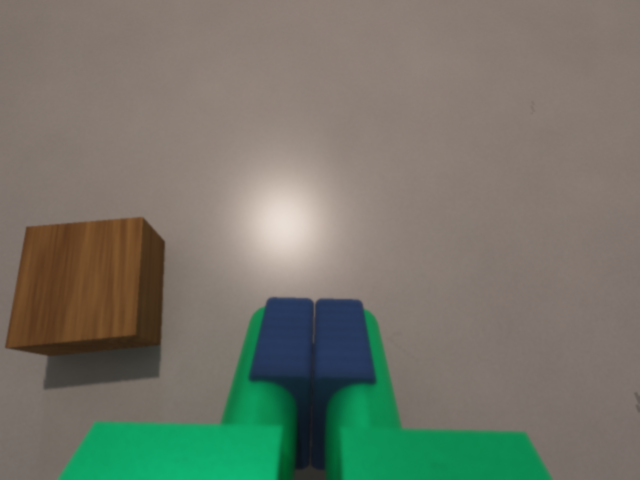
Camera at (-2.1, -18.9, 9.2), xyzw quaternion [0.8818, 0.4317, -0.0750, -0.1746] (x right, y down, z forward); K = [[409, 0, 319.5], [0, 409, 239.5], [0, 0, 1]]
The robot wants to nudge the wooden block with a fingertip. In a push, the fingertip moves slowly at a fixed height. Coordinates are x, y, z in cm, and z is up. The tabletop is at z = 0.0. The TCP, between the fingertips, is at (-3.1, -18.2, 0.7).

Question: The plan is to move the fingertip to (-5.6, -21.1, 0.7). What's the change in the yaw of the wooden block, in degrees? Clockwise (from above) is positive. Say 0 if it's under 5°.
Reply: 44
